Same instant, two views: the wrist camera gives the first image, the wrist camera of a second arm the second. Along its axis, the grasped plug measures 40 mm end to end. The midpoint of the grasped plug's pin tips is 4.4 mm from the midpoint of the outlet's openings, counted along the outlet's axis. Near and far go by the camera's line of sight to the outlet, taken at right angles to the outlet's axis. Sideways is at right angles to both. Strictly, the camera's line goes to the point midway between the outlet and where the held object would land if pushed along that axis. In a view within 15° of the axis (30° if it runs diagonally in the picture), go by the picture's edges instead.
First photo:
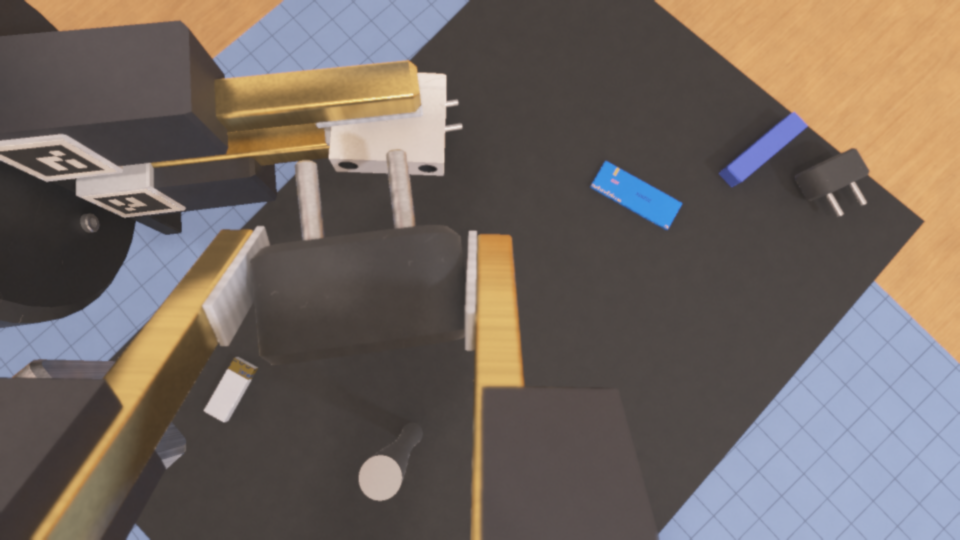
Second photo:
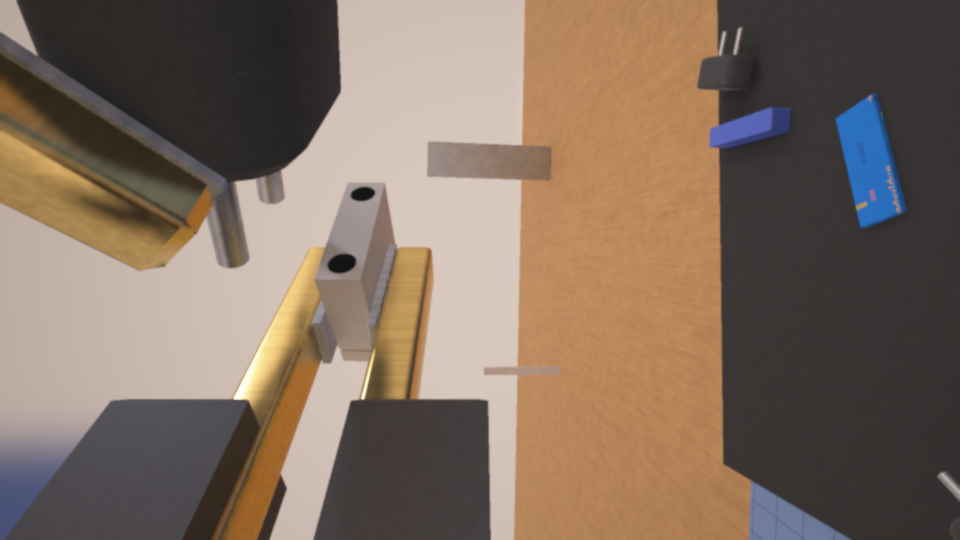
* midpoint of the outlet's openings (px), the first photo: x=388, y=167

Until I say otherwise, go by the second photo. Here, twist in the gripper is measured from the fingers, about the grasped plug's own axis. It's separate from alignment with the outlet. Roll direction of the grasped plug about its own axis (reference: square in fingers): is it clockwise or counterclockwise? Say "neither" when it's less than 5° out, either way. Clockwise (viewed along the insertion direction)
neither
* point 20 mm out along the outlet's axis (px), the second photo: x=327, y=123

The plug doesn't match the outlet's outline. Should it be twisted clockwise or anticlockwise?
clockwise

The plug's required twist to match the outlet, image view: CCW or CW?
CW
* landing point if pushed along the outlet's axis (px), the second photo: x=263, y=247
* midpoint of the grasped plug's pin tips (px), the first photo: x=350, y=157

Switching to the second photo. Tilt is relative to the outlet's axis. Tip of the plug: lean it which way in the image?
Right

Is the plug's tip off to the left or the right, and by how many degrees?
The left, 11°

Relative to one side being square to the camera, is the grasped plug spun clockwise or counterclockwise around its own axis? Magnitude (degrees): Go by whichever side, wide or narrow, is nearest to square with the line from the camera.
22° clockwise
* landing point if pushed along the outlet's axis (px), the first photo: x=352, y=138

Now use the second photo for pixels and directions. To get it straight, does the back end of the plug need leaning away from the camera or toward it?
Toward the camera

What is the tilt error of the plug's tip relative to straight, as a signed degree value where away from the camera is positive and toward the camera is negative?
-5°
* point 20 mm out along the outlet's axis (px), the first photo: x=383, y=247
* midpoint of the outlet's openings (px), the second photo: x=353, y=225
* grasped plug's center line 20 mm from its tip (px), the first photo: x=361, y=251
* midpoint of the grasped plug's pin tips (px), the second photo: x=255, y=228
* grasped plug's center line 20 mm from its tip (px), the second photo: x=233, y=106
